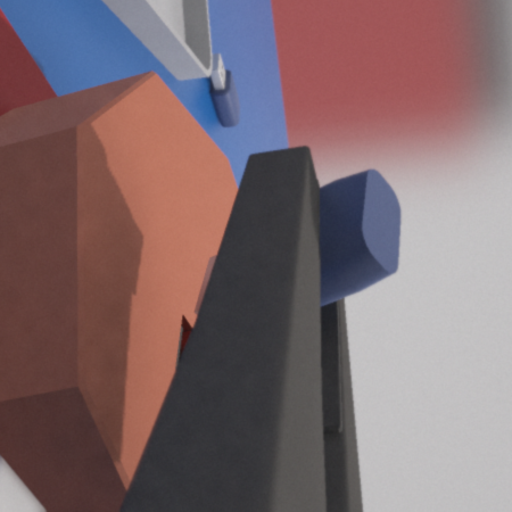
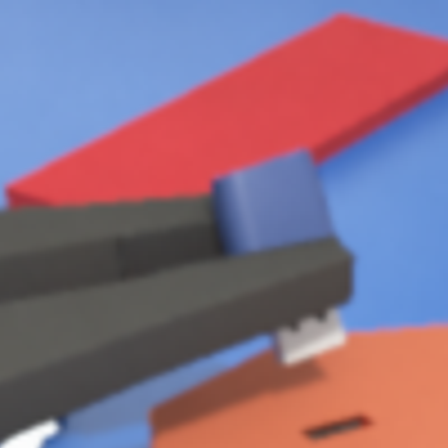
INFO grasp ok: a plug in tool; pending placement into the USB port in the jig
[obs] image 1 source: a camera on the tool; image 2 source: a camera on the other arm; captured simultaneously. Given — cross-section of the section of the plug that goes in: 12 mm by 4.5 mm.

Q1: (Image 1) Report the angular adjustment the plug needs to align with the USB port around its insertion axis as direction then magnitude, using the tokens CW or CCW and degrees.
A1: CCW 3.4

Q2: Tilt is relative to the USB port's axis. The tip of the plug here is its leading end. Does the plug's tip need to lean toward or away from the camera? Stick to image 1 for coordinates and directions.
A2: It needs to lean toward the camera.

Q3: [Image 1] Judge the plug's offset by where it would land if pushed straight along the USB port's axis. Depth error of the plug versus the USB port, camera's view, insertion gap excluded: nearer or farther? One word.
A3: nearer

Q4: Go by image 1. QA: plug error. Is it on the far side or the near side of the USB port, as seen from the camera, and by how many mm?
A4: Near side, 7.7 mm

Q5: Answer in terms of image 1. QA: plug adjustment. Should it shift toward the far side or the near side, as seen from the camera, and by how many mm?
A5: Far side, 7.7 mm

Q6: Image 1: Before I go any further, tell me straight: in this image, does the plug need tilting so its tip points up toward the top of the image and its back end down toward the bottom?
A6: Yes

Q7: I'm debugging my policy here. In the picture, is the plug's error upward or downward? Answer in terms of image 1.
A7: Upward
